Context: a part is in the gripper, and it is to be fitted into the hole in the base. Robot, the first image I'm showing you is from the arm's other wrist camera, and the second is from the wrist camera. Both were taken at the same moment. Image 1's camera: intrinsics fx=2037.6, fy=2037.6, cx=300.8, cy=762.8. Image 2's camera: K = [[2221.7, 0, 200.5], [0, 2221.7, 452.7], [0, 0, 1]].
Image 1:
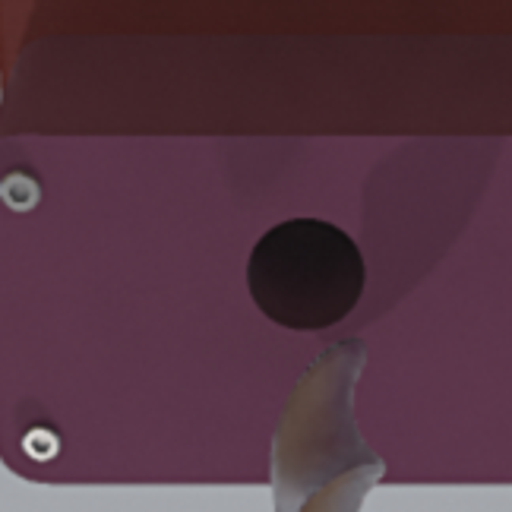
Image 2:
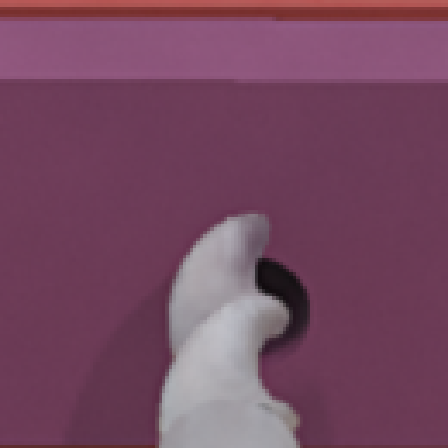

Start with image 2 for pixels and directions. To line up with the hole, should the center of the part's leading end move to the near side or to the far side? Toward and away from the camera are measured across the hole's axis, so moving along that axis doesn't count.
far side
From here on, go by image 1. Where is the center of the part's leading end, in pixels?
(328, 377)
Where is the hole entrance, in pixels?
(305, 275)
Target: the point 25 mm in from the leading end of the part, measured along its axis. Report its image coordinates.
(327, 491)
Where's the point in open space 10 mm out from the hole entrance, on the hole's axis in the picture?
(304, 313)
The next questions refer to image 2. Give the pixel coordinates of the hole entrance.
(251, 313)
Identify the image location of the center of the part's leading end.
(229, 257)
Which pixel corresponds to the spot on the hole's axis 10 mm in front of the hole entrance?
(252, 343)
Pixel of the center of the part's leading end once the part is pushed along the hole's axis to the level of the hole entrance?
(229, 238)
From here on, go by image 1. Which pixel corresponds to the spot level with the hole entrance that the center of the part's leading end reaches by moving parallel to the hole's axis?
(328, 347)
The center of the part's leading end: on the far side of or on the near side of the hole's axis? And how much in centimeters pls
far side, 0.8 cm
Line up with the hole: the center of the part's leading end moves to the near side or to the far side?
near side
